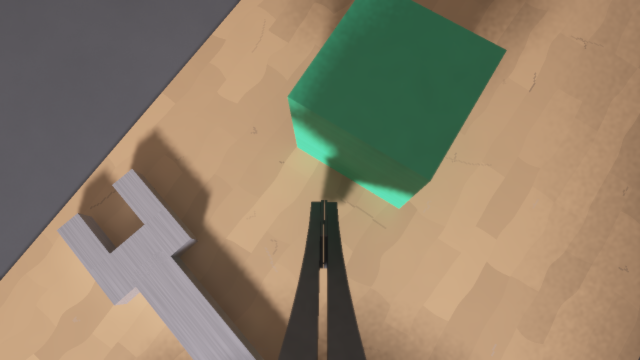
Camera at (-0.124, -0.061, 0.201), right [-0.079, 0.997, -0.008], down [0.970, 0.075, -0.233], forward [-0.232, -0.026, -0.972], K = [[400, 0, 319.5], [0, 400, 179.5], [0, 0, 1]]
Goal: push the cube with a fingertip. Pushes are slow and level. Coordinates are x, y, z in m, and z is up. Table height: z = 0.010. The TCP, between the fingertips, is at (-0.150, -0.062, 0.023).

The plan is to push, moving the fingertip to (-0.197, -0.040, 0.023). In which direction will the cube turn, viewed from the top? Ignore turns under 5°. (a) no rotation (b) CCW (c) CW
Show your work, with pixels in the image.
The push goes from (324, 215) to (378, 120).
In the image, it goes mostly up.
The center of mass is at (386, 106). Projected to the push's height, it's at (380, 120).
The push's line passes through the center of mass.
Pushing up, through the center of mass, slides it with almost no turn.
Answer: a
